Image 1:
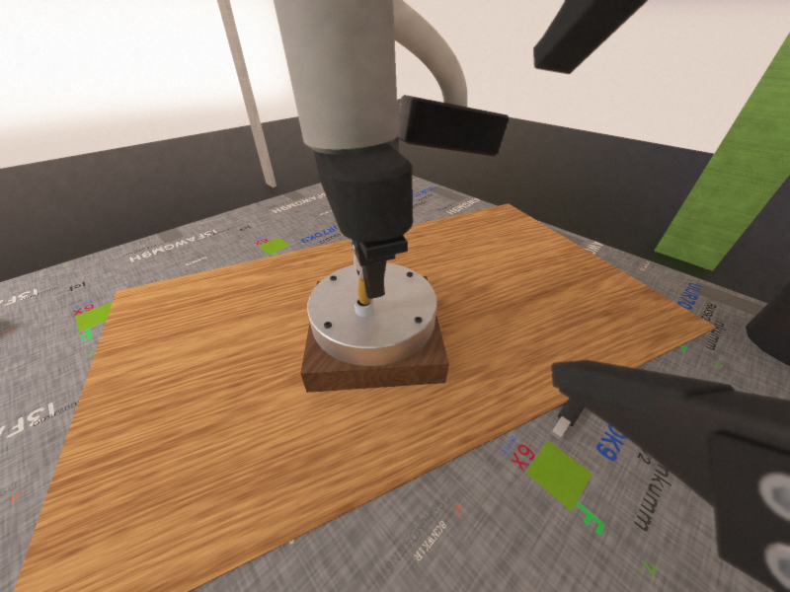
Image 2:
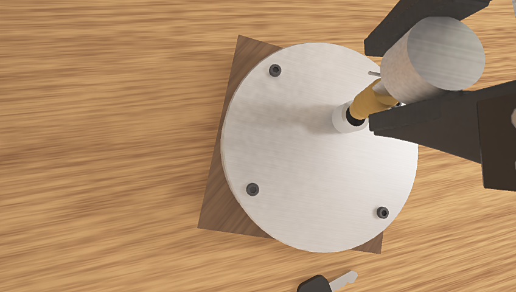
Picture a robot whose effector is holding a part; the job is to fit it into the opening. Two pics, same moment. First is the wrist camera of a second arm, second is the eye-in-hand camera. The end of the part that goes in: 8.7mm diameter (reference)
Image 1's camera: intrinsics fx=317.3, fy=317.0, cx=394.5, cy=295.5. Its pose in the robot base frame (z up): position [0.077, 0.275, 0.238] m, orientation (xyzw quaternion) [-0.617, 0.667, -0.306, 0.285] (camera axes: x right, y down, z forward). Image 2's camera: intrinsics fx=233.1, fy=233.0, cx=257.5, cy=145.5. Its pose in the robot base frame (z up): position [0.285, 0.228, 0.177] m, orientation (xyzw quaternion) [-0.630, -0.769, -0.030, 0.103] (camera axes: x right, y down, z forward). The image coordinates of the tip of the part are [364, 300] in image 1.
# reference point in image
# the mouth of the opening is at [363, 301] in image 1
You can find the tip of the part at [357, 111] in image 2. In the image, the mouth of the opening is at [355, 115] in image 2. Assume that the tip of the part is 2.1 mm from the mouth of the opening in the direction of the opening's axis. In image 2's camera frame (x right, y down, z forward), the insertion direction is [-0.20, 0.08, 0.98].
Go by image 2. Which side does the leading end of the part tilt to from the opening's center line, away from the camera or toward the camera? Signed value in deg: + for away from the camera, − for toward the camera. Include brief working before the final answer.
If it were straight, the part would be seen about 37° from end-on
It's seen about 32° from end-on
Its back end leans 37 - 32 = 5° toward the camera, so its leading end points away from the camera
So: 5
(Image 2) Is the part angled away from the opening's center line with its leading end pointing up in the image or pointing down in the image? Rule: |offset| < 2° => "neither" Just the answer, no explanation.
Down
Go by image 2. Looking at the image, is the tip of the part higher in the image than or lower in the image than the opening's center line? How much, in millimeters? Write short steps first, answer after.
Leading end at [357, 111], opening at [355, 115]
Gap along the axis ≈ 2.1 mm
Pushed straight in, it lands at [354, 112]
Its miss has a component of 3.5 px up in the image
Scale that way ≈ 2.24 px/mm
Offset = 3.5 / 2.24 = 1.6 mm
So: 1.6 mm higher
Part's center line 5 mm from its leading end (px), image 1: [365, 295]
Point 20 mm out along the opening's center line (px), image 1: [361, 279]
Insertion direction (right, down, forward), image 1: [0.00, 0.76, 0.65]
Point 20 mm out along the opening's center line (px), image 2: [389, 103]
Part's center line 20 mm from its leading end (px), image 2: [385, 92]
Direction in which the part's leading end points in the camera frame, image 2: [-0.07, 0.18, 0.98]
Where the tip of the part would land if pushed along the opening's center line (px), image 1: [365, 302]
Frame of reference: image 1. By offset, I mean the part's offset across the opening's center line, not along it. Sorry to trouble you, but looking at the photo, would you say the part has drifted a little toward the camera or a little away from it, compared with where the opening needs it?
toward
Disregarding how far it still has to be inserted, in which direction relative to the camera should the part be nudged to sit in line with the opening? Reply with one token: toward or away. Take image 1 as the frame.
away
